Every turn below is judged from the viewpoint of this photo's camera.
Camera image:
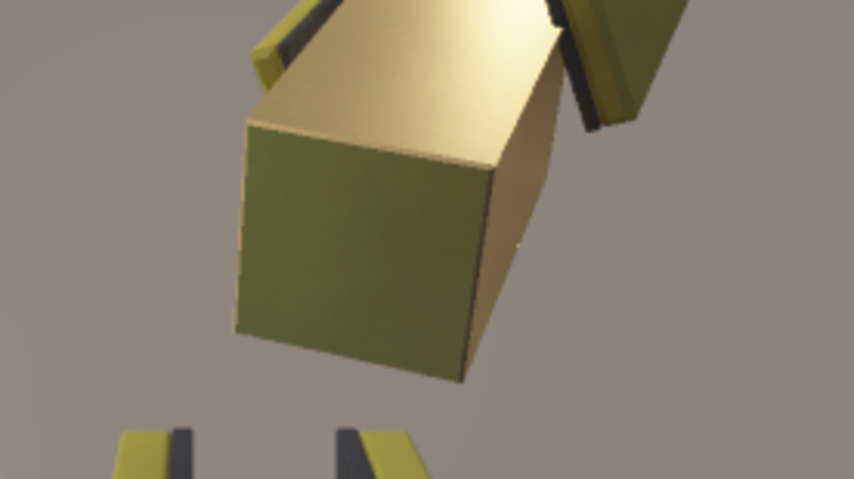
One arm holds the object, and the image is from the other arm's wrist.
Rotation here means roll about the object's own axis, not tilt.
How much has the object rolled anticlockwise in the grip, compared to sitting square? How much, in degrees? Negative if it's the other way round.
-25.6
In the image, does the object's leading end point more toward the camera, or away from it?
Toward
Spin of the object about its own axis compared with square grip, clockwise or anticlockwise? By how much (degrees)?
Clockwise, 25.6 deg
